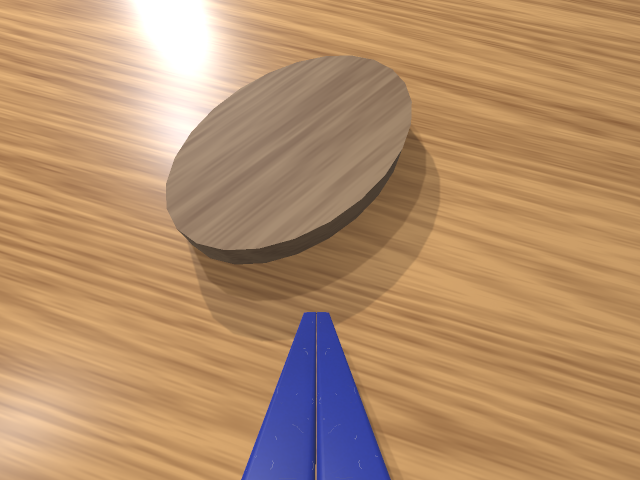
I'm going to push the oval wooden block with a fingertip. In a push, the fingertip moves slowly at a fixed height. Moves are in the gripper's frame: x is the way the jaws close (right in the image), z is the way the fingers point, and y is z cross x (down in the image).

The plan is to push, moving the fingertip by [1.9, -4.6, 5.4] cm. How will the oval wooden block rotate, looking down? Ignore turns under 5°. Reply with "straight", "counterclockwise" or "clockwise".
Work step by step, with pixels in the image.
The push goes from [316, 319] to [355, 173].
In the image, it goes mostly up.
The center of mass is at [297, 152].
The push's line passes right of the center of mass.
Pushing up, right of the center of mass, turns it counterclockwise.
Answer: counterclockwise

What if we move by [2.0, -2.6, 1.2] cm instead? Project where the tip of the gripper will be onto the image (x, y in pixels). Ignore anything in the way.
[364, 249]

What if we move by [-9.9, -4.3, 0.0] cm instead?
[36, 225]
